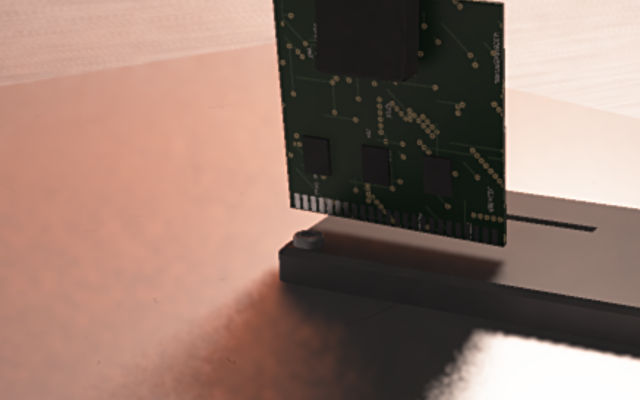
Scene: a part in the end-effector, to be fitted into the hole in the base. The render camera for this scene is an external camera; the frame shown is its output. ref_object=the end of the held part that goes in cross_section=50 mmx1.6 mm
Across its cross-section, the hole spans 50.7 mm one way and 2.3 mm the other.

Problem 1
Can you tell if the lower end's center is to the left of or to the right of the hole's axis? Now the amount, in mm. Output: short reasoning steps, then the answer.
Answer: Lower end at (394, 225), hole at (483, 213)
Gap along the axis ≈ 2.6 mm
Pushed straight in, it lands at (394, 237)
Its miss has a component of 87.7 px left
Scale that way ≈ 4.57 px/mm
Offset = 87.7 / 4.57 = 19.2 mm
Answer: 19.2 mm left
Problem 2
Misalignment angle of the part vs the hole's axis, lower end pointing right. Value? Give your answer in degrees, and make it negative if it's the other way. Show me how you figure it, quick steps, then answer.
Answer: Lower end at (394, 225)
30 mm back along its center line: (388, 94)
If it were straight, that would be at (396, 88)
The difference has a component of 7.5 px left
At about 4.9 px/mm, that's 7.5 / 4.9 = 1.5 mm
Its rear end leans asin(1.5 / 30) = 3° that way, so its lower end points right
Answer: 3
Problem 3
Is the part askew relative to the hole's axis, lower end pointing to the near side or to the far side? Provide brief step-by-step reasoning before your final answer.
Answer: If it were straight, the part would be seen about 70° from end-on
It's seen about 62° from end-on
Its rear end leans 70 - 62 = 8° to the near side, so its lower end points to the far side
Answer: far side
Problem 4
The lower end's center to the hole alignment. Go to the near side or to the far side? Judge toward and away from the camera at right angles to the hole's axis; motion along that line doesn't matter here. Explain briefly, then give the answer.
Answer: Lower end at (394, 225), hole at (483, 213)
Gap along the axis ≈ 2.6 mm
Pushed straight in, it lands at (394, 237)
Its miss has a component of 26.8 px to the near side
Scale that way ≈ 1.54 px/mm
Offset = 26.8 / 1.54 = 17.4 mm
Answer: far side
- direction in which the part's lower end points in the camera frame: [0.03, 0.92, 0.39]
